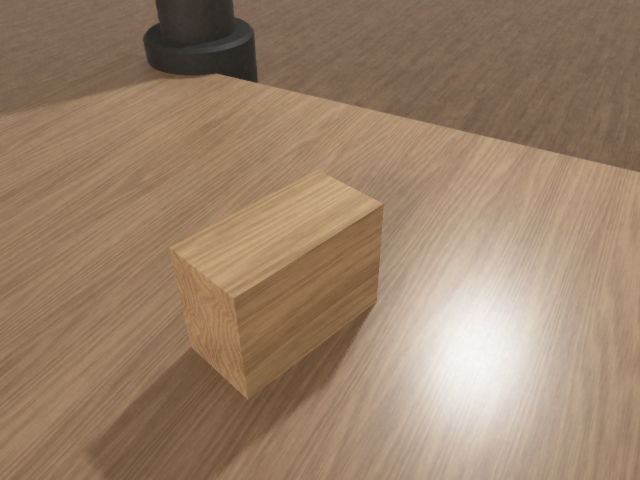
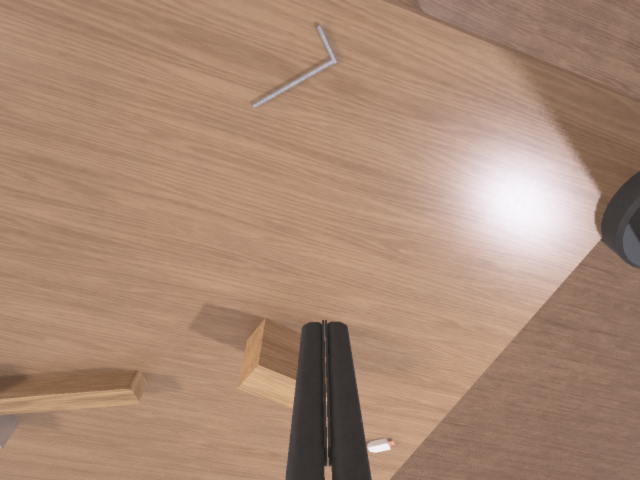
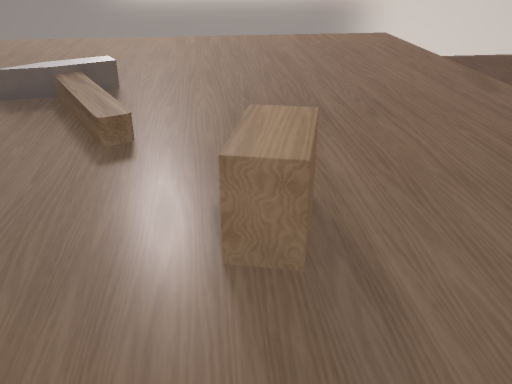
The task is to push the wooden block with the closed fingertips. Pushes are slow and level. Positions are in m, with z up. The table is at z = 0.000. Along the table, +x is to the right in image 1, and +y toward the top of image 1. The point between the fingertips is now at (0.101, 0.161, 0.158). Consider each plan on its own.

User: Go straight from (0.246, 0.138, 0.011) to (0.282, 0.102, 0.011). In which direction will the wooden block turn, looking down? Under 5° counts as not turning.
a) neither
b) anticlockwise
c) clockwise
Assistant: c

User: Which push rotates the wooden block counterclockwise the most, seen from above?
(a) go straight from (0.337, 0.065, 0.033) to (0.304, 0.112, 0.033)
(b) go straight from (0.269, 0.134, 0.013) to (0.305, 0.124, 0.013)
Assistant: (a)

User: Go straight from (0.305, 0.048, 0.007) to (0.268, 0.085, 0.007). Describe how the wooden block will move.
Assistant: It slides, and turns clockwise by about 30° (seen from above).

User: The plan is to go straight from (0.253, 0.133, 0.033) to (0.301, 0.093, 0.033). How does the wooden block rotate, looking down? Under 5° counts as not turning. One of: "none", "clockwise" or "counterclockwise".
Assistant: clockwise

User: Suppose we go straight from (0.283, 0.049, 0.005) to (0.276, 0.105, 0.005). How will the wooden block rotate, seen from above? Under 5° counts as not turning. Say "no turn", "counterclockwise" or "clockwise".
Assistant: clockwise

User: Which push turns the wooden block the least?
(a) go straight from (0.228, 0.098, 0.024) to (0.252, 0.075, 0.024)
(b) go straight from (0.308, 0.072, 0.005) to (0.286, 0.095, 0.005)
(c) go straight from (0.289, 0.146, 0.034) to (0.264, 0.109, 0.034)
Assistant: (c)

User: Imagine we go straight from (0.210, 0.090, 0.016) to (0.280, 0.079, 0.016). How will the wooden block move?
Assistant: It slides, and turns counterclockwise by about 35° (seen from above).
